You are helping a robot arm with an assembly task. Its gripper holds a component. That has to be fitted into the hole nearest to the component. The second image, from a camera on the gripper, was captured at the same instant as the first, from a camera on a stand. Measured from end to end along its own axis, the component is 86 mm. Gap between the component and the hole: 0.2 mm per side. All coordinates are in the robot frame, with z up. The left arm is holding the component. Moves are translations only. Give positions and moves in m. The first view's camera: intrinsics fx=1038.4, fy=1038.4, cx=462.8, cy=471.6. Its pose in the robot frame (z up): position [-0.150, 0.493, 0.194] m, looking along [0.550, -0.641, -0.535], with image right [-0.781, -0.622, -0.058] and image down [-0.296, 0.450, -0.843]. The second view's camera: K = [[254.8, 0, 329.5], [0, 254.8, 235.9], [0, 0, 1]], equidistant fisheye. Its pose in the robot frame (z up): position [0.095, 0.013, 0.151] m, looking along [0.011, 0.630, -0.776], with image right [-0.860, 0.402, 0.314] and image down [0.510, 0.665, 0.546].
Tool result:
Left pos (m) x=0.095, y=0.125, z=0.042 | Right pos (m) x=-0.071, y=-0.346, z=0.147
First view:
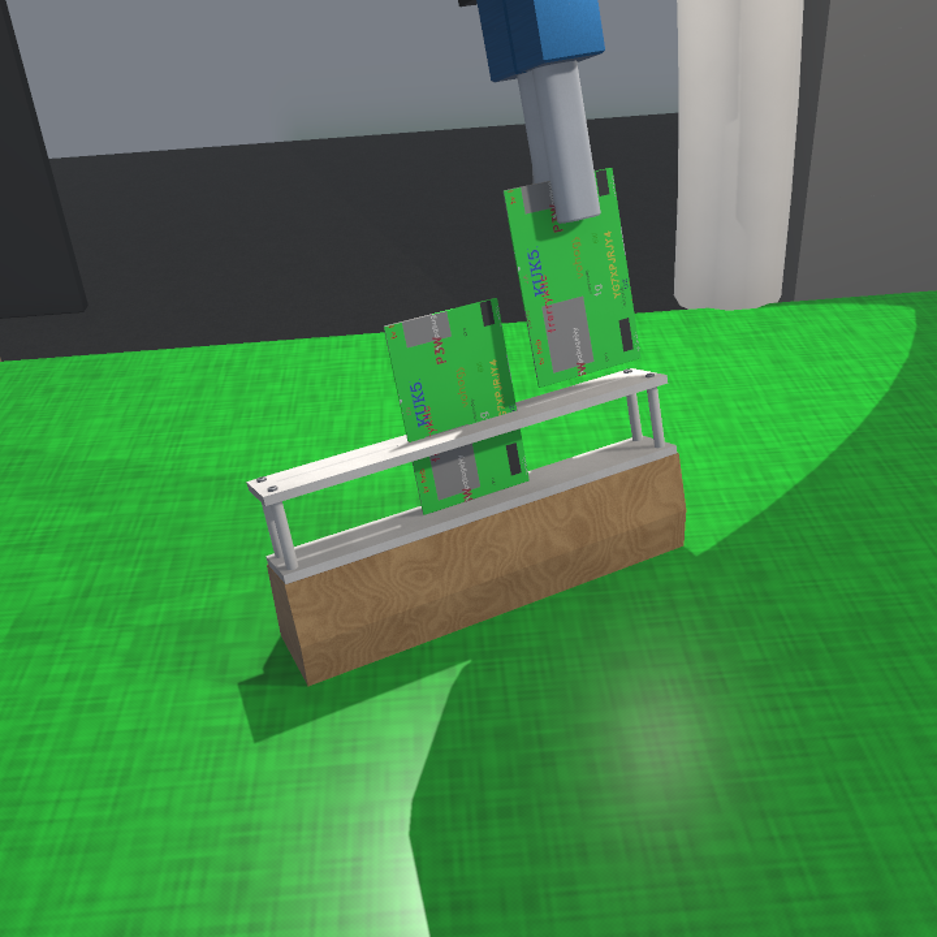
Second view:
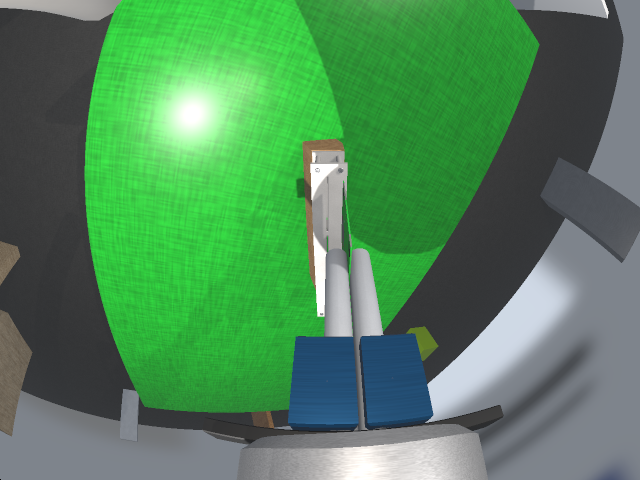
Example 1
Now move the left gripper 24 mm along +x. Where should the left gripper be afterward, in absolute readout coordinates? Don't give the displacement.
x=0.119, y=0.125, z=0.042
